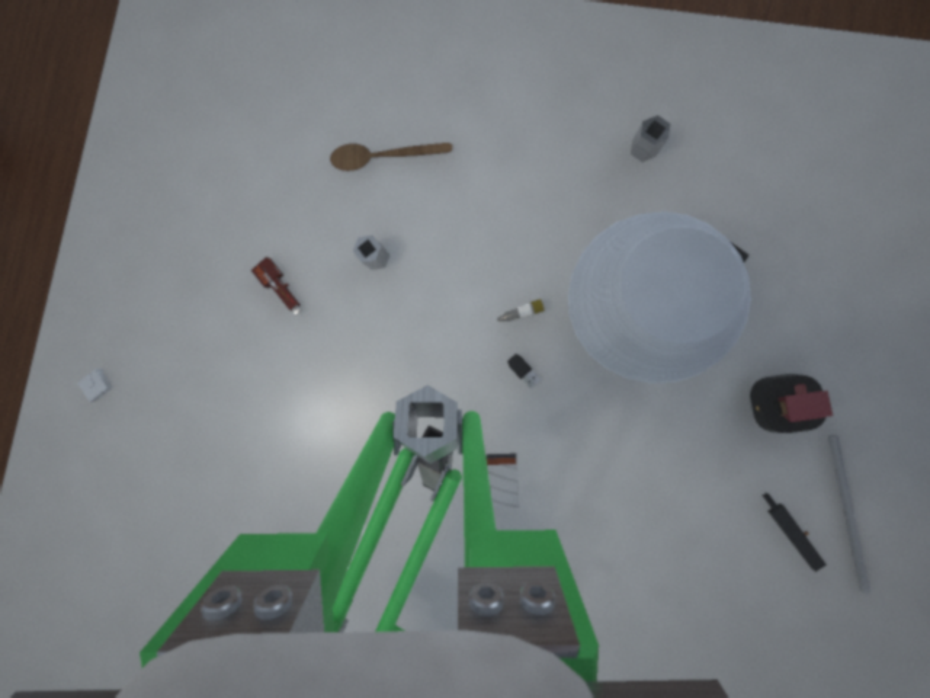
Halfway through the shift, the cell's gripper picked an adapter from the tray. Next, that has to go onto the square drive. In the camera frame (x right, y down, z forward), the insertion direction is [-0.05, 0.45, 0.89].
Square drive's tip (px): (434, 442)
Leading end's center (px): (432, 432)
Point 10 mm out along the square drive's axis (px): (433, 436)
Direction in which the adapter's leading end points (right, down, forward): [0.00, 0.34, 0.94]

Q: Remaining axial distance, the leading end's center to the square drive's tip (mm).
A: Hard to tell from nearly end-on: roughly 0 to 13 mm. A side view would help.
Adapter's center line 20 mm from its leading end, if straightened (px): (430, 418)
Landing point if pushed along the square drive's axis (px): (432, 433)

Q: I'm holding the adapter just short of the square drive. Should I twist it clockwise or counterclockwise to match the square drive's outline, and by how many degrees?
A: Clockwise, 25.1 degrees.

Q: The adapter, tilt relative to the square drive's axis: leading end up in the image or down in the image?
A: Up

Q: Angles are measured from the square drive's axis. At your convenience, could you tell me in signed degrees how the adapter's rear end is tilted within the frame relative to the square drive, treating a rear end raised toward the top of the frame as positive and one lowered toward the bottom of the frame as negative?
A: -6.6°

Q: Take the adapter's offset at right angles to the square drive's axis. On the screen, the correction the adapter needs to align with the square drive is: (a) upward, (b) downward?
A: (b) downward

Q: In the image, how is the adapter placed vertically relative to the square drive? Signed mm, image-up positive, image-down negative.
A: +3.7 mm

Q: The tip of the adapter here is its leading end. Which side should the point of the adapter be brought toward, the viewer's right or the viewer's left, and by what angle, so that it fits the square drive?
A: The viewer's left, 2.7°

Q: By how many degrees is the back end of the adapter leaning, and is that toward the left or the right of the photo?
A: 2.7°, toward the left.

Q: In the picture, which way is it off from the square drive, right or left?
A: left

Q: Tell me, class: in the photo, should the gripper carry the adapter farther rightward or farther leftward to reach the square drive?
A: It should carry it farther rightward.
